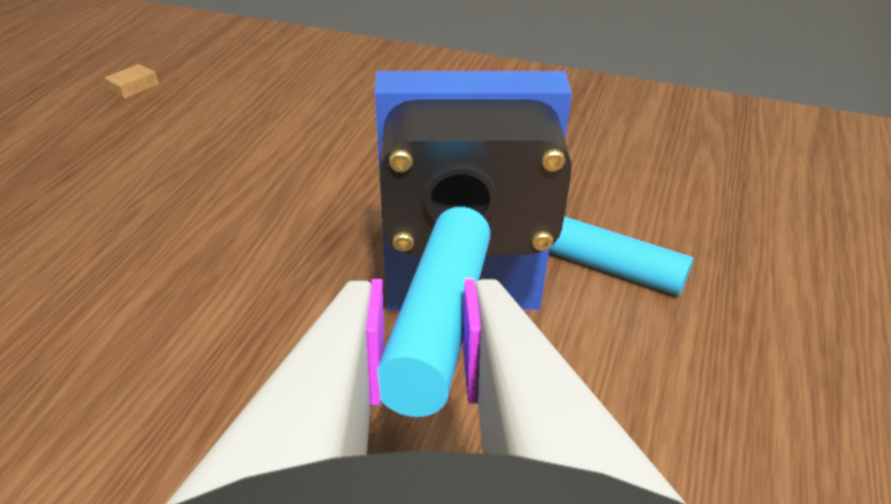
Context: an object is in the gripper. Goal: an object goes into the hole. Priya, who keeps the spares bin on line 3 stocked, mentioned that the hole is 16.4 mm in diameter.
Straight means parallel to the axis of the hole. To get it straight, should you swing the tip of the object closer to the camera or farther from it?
closer

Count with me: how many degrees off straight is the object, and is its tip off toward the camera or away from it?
10 degrees, away from the camera.

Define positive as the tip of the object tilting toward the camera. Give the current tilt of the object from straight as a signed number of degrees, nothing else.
-10

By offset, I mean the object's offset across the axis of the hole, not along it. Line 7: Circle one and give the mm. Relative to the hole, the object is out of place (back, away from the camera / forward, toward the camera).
Back, away from the camera, 1 mm

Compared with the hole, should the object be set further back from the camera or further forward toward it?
Further forward

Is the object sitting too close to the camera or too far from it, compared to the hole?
Too far

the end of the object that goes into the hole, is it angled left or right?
right
